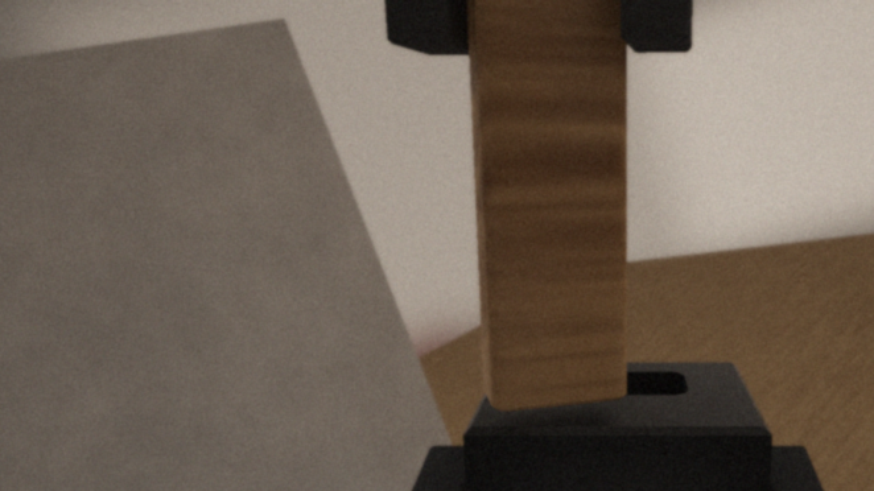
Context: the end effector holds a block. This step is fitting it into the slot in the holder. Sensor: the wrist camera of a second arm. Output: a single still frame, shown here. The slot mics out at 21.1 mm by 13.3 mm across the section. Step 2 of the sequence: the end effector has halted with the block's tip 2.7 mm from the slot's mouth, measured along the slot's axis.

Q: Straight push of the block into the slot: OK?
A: Not yet. Twist the block 17 degrees clockwise, as seen from its back end. Move the block 11 mm right and 14 mm away from the camera. Then guide it straight in.
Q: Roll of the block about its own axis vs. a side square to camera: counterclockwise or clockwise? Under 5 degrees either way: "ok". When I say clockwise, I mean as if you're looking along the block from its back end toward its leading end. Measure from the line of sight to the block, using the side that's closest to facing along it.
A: Counterclockwise
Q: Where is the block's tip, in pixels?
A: (554, 394)
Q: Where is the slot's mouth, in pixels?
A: (622, 382)
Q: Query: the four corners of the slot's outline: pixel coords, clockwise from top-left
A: (561, 371), (683, 371), (690, 395), (555, 395)
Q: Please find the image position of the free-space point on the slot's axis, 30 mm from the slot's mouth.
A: (623, 199)
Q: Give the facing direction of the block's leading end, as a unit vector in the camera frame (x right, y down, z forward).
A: [0.00, 0.97, 0.25]
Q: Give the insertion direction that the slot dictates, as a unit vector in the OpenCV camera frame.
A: [0.00, 0.97, 0.25]
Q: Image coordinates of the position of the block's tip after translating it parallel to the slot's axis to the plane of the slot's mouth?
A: (554, 412)
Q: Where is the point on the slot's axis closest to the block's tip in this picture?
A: (622, 366)
